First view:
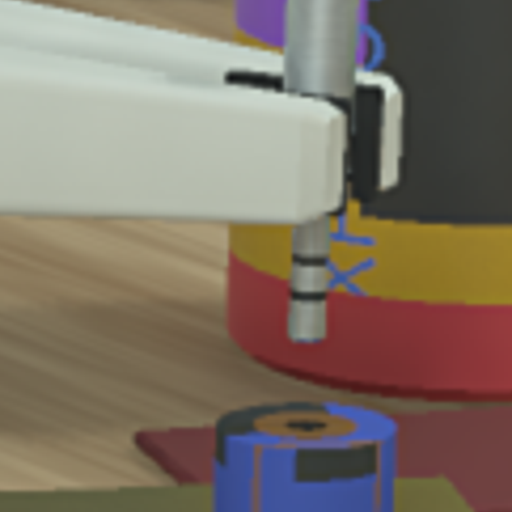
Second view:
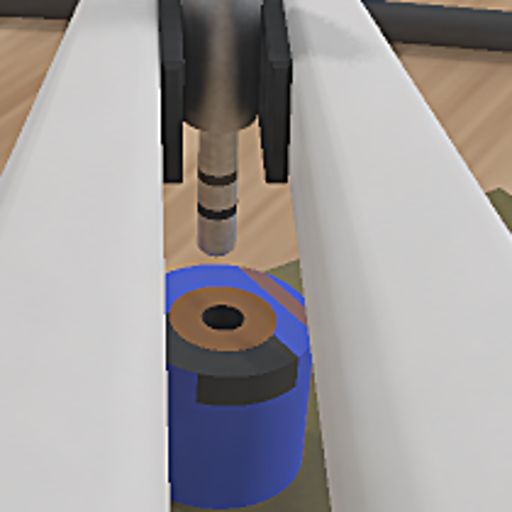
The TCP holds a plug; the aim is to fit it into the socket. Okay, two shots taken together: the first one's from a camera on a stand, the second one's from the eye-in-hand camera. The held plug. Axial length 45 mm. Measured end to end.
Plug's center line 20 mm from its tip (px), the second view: (220, 51)
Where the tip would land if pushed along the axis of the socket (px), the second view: (210, 322)
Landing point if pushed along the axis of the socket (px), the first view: (303, 422)
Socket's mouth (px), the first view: (306, 425)

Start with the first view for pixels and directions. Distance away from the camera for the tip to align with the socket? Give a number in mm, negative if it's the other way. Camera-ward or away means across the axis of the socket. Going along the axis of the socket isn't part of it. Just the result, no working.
-1.3
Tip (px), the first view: (306, 341)
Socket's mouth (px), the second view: (223, 318)
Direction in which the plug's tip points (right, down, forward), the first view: [-0.08, 0.98, 0.16]
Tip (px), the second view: (216, 248)
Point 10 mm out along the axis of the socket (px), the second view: (230, 226)
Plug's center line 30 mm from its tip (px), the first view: (321, 34)

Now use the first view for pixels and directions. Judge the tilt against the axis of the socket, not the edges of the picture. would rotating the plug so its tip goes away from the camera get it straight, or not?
yes

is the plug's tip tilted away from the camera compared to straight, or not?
no
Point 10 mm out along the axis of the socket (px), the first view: (309, 325)
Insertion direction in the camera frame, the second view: [-0.06, 0.90, 0.44]

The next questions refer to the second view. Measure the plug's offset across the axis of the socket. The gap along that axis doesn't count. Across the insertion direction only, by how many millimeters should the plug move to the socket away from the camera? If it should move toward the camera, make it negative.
+0.8 mm

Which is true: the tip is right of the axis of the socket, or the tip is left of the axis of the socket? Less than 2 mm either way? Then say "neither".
neither

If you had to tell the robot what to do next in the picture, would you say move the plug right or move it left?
I'd say move it right.
